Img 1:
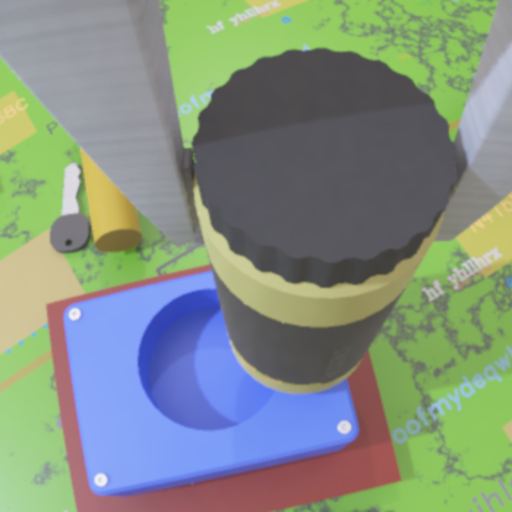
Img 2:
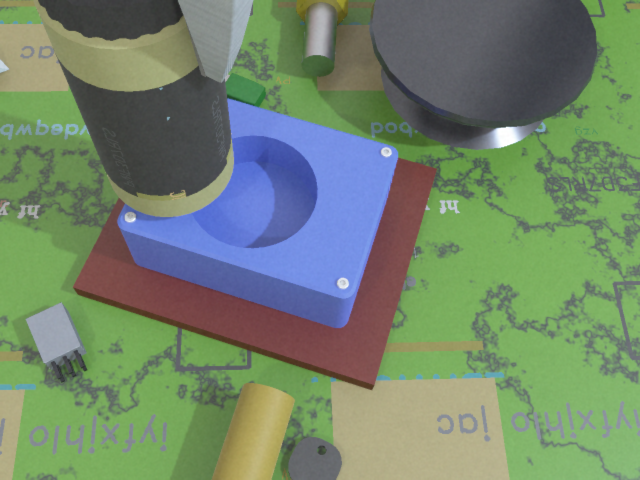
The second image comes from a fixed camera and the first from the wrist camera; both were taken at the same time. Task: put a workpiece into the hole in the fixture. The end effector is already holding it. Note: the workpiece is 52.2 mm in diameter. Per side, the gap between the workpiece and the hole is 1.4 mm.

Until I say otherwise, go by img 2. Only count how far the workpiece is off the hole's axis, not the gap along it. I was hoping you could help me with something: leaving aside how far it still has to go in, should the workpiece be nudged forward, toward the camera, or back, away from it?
forward
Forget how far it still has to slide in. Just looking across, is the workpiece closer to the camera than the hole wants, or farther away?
farther away
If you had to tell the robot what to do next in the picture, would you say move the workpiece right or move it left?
I'd say move it right.
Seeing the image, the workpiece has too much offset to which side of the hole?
The left
